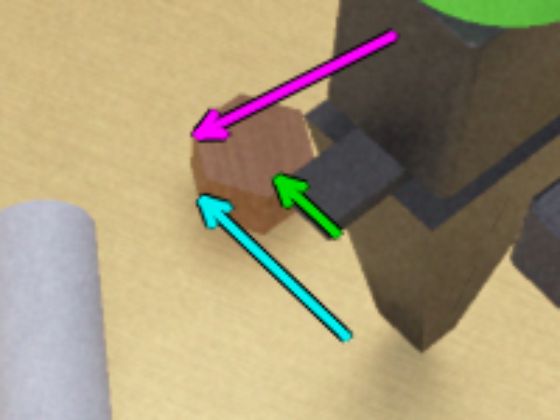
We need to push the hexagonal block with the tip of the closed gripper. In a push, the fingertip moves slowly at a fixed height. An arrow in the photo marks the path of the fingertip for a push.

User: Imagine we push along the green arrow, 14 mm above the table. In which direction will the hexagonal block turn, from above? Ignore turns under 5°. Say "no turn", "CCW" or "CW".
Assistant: no turn
